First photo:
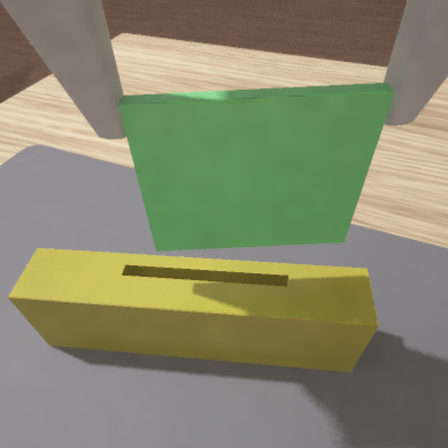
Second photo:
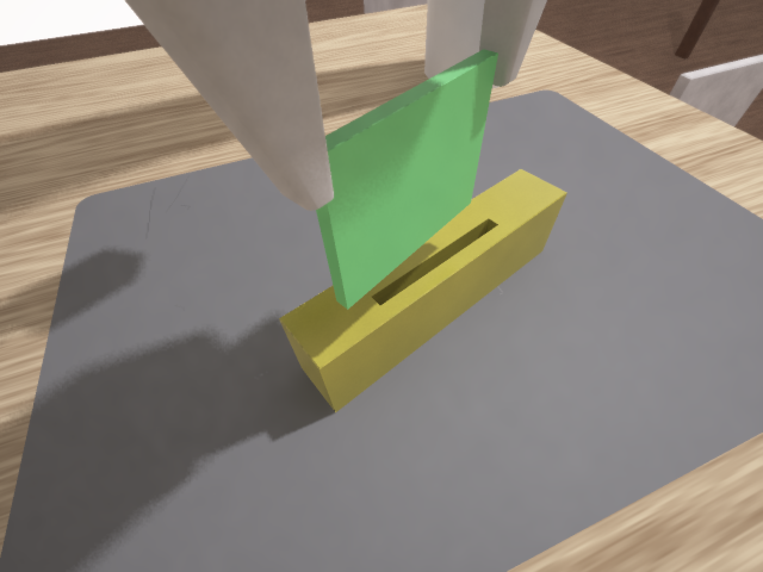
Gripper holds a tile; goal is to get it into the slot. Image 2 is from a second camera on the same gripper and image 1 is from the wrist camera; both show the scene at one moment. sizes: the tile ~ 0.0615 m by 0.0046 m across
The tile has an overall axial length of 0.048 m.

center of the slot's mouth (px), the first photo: (204, 275)
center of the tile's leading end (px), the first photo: (249, 242)
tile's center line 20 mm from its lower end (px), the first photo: (251, 193)
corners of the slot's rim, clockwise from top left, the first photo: (125, 264), (288, 275), (288, 286), (121, 275)
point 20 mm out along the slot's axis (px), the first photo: (199, 236)
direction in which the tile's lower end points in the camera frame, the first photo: [0.03, 0.62, 0.78]
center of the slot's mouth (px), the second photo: (439, 257)
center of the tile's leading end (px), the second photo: (410, 247)
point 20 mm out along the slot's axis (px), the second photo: (444, 216)
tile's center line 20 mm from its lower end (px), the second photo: (412, 196)
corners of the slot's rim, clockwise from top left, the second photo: (370, 296), (488, 218), (498, 224), (380, 305)
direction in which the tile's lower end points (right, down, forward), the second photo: [0.03, 0.62, 0.78]
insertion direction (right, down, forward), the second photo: [0.03, 0.62, 0.78]
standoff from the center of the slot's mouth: 17 mm
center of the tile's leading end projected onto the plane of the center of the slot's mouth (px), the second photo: (409, 281)
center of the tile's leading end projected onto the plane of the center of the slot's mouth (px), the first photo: (248, 275)
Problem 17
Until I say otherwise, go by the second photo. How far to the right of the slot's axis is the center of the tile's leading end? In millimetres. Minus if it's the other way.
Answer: -10
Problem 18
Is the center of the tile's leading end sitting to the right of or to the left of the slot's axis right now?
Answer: left
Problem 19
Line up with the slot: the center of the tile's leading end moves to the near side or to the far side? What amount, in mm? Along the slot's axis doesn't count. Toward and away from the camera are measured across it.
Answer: 13 mm to the far side
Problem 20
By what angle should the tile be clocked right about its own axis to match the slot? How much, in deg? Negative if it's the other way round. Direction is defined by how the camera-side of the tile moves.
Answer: -8
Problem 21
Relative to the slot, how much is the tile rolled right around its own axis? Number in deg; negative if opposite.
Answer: 8
